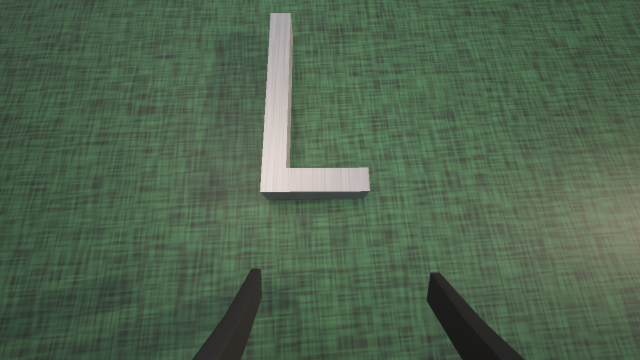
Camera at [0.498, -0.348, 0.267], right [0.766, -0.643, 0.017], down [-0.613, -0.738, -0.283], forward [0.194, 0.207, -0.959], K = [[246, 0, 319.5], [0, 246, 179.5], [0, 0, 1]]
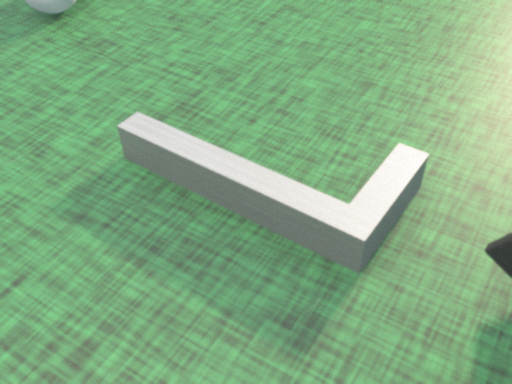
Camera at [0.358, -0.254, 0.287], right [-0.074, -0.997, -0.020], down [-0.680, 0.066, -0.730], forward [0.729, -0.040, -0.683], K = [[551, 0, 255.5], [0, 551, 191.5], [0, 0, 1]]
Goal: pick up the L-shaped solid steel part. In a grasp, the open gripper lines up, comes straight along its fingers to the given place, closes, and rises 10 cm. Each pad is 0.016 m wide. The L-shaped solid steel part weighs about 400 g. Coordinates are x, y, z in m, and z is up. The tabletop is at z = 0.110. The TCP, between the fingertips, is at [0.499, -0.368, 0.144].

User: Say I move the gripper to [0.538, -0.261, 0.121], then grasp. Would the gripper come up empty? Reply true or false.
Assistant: false

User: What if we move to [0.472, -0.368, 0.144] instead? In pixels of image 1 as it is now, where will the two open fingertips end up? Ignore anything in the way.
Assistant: [211, 326] and [386, 329]

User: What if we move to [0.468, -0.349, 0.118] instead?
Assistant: [205, 288] and [344, 291]

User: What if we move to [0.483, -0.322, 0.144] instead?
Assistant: [178, 227] and [337, 230]

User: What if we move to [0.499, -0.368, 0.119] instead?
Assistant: [271, 278] and [408, 280]

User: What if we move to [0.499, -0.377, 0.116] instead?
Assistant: [281, 290] and [417, 293]
